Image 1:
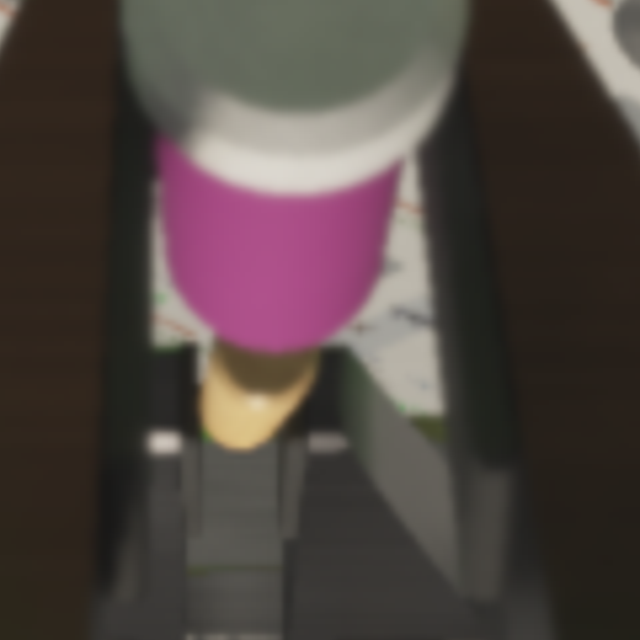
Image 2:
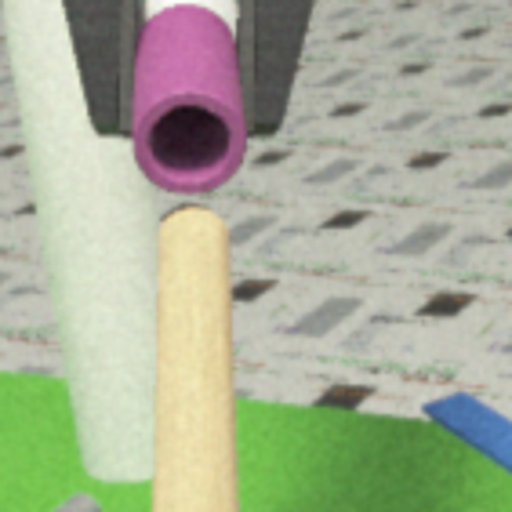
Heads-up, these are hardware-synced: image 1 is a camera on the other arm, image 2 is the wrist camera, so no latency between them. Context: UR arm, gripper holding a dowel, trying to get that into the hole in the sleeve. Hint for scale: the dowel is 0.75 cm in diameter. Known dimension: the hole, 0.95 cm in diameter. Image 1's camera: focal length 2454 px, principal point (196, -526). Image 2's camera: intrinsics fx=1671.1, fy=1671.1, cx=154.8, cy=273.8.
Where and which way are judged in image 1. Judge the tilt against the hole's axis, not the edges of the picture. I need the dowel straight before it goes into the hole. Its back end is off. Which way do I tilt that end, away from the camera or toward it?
Toward the camera.

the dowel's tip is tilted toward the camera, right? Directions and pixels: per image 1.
yes

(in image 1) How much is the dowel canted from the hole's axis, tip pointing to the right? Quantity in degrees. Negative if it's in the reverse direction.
+2

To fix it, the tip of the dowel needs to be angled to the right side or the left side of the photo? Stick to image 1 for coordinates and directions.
It needs to be angled to the left side.
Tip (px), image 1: (265, 350)
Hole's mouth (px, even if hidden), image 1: (273, 237)
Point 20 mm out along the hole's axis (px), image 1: (266, 332)
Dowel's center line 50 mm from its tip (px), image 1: (244, 395)
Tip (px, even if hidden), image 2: (193, 233)
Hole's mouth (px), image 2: (189, 144)
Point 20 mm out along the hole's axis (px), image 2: (192, 217)
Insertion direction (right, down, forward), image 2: [0.00, -0.46, 0.89]
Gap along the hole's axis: 2.4 cm
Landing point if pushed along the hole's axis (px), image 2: (189, 143)
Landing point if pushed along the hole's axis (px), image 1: (274, 239)

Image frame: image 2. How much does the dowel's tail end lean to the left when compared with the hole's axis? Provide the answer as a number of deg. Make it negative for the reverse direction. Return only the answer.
+1

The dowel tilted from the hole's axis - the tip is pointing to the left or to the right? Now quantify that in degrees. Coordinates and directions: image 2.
Right, 1°
